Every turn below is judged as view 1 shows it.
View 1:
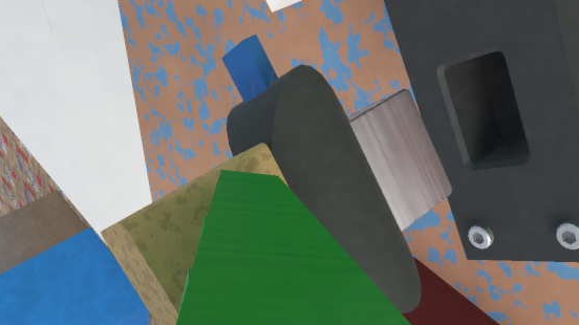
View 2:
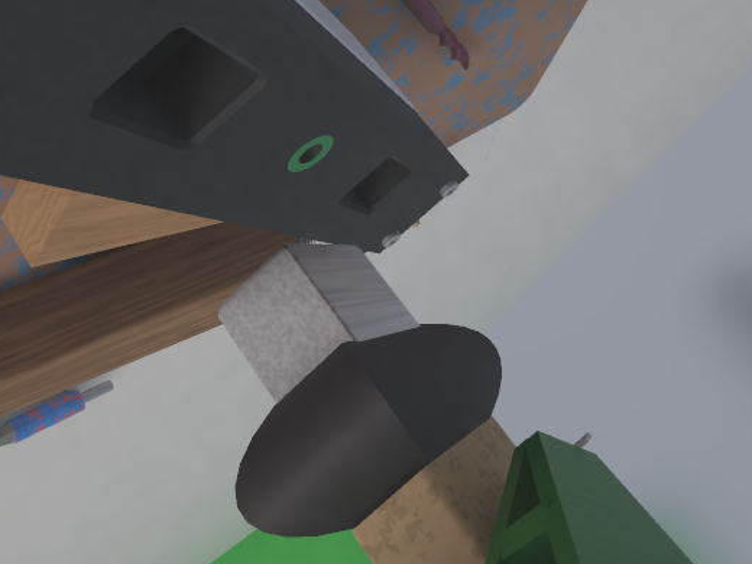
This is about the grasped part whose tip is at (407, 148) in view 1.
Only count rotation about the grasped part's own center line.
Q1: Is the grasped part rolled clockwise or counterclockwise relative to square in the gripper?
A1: clockwise
